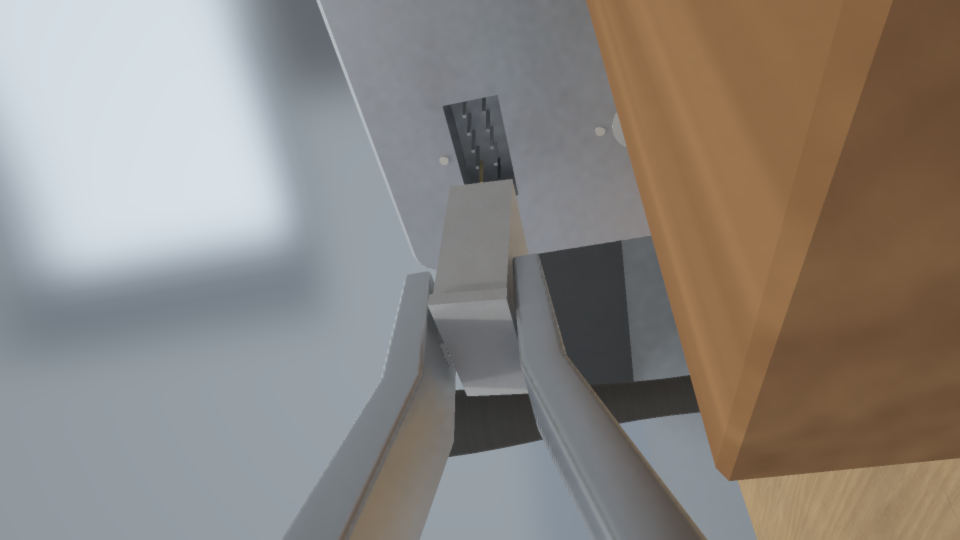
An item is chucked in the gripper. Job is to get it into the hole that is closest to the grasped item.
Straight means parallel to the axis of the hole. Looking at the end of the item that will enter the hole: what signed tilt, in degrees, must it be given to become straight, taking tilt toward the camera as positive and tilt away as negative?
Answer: -7.5°

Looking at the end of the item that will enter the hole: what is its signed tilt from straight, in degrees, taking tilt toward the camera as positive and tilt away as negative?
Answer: 7.5°

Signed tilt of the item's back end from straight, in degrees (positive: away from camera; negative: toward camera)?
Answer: +7.5°

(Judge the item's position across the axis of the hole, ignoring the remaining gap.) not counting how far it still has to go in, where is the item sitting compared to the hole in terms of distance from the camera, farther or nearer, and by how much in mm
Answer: farther, 1.7 mm

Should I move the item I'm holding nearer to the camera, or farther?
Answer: I should move it nearer.

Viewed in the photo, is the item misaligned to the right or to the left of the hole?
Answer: Right

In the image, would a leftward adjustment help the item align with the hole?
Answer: Yes

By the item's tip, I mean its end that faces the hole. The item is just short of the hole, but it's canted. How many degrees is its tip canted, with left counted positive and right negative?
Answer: -3.5°
